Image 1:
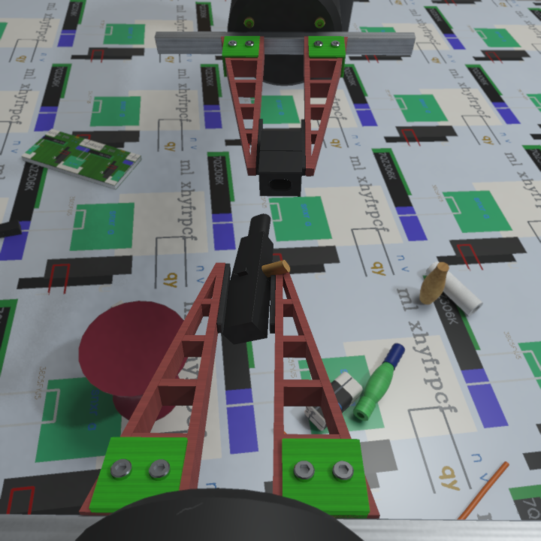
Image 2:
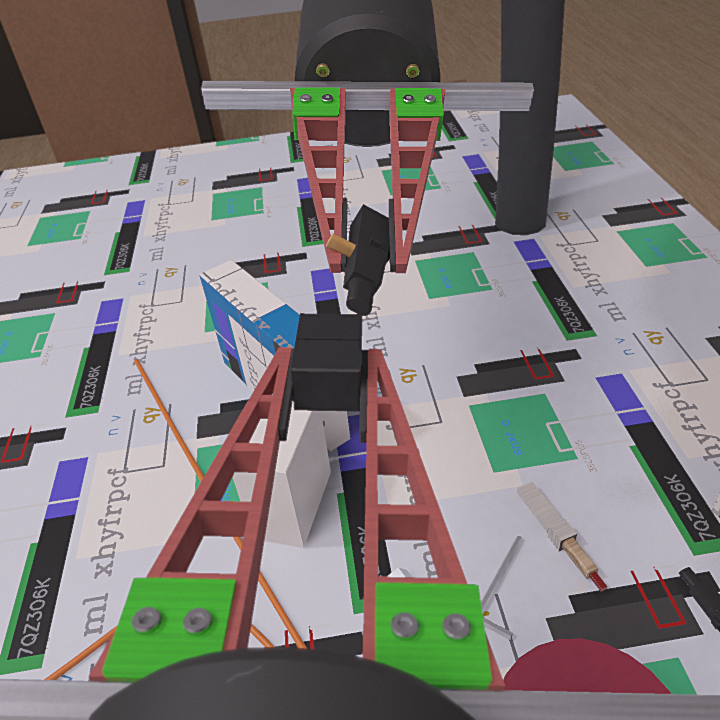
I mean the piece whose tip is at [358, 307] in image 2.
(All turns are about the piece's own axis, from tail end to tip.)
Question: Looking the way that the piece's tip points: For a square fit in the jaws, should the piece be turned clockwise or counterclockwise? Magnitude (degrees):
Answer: 28 degrees clockwise
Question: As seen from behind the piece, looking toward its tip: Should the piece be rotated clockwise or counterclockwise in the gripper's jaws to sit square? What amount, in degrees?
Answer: 28 degrees clockwise
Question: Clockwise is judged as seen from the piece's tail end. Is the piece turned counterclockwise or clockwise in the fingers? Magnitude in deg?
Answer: 28 degrees counterclockwise
